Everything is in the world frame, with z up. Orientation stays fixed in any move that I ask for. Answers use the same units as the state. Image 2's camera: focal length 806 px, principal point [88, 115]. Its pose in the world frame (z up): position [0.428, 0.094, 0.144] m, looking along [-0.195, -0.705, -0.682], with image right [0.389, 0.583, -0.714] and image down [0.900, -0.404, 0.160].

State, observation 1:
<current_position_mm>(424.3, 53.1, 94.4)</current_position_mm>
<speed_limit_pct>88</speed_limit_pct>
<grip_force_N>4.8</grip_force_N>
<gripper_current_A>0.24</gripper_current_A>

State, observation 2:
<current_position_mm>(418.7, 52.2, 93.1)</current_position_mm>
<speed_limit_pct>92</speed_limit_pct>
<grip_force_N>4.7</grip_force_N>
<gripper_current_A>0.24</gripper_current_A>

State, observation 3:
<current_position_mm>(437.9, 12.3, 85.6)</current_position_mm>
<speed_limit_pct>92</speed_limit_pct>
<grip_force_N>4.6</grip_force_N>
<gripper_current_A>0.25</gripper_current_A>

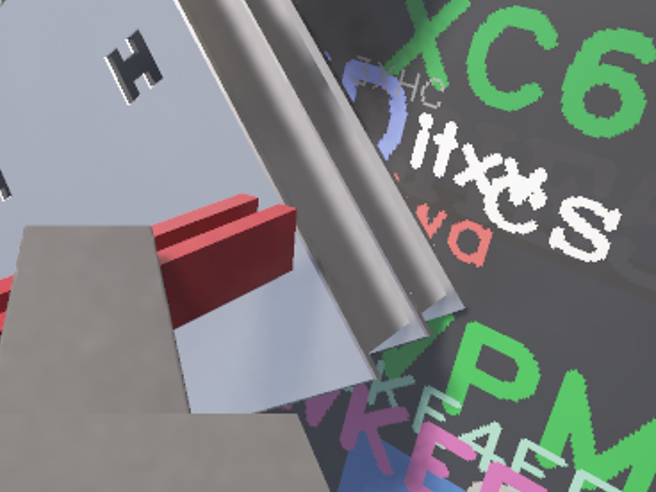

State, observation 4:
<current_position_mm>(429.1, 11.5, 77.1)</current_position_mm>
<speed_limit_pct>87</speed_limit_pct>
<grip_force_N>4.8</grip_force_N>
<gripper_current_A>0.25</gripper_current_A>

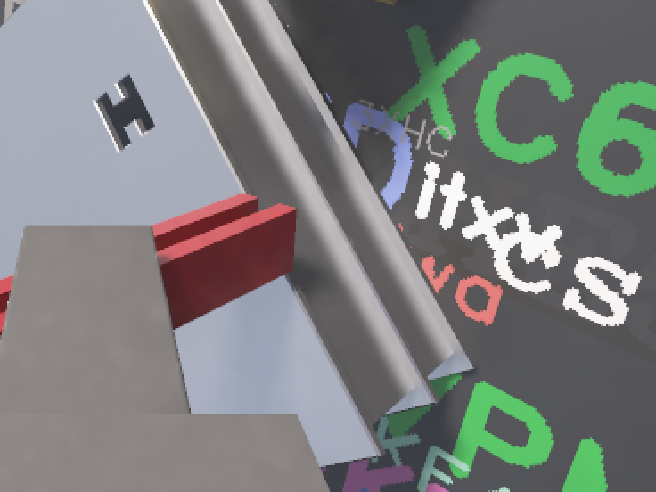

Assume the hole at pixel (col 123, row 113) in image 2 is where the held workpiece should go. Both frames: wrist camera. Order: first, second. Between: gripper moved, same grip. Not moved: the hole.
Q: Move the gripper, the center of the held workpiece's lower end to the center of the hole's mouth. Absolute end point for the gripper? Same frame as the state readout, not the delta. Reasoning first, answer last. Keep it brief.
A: Now at (429.1, 11.5, 77.1)
Move by (-29.5, -19.7, -1.3)
x: 429.1 - 29.5 = 399.6
y: 11.5 - 19.7 = -8.2
z: 77.1 - 1.3 = 75.8
So: (399.6, -8.2, 75.8)
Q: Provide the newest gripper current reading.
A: 0.25 A
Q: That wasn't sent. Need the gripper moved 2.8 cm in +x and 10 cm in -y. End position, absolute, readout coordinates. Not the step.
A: (457.1, -88.5, 77.1)
